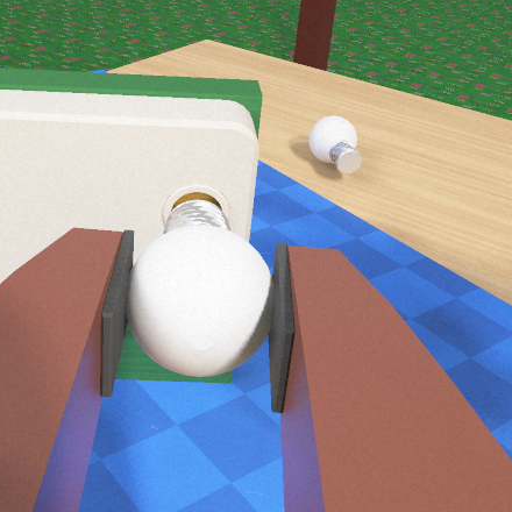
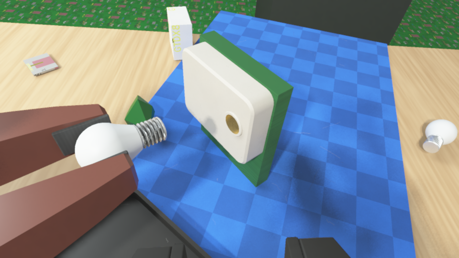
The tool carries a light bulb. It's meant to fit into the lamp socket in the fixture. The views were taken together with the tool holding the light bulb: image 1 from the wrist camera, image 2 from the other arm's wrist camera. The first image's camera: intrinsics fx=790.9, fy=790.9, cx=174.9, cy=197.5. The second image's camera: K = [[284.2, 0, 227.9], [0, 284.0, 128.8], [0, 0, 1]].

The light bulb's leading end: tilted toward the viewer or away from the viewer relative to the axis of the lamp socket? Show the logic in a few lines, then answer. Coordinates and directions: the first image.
If it were straight, the light bulb would be seen about 30° from end-on
It's seen about 24° from end-on
Its rear end leans 30 - 24 = 6° toward the viewer, so its leading end points away from the viewer
So: Away

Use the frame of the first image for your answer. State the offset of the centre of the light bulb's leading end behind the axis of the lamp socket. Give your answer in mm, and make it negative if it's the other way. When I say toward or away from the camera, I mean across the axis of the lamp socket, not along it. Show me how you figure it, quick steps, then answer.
The first image: leading end at [196, 228], lamp socket at [196, 215]
The second image: leading end at [161, 128], lamp socket at [232, 124]
Let g be the gap along the axis, d the offset away from the first image's camera, and s the offset to the right in the first image
s ≈ -0.1 mm
In the first image it looks 2.4 mm out along the axis: 0.48 g + 0.88 d = 2.4
In the second image it looks 30.1 mm out along the axis: 0.88 g + 0.35 d - 0.32 s = 30.1
Solving: g = 42.2 mm, d = -20.3 mm
So: -20.3

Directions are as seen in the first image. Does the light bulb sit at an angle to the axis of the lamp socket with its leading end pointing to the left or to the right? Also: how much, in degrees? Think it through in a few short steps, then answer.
Leading end at [196, 228]
30 mm back along its center line: [200, 314]
If it were straight, that would be at [203, 329]
The difference has a component of 1.6 px to the left
At about 6.86 px/mm, that's 1.6 / 6.86 = 0.2 mm
Its rear end leans asin(0.2 / 30) = 0° that way
So: 0°
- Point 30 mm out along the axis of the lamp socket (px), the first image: [201, 285]
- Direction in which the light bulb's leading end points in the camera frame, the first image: [0.01, -0.38, 0.93]
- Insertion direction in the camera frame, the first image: [-0.01, -0.46, 0.89]
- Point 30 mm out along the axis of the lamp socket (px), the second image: [188, 147]
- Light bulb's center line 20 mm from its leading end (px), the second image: [119, 144]
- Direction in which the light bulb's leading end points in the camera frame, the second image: [0.79, -0.35, 0.51]
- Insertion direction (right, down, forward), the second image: [0.78, -0.42, 0.46]
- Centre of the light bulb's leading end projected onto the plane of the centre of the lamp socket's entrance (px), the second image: [231, 95]
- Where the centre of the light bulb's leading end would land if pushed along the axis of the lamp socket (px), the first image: [190, 136]

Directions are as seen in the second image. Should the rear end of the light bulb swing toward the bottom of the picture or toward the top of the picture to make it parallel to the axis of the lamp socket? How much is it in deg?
Down, 4°
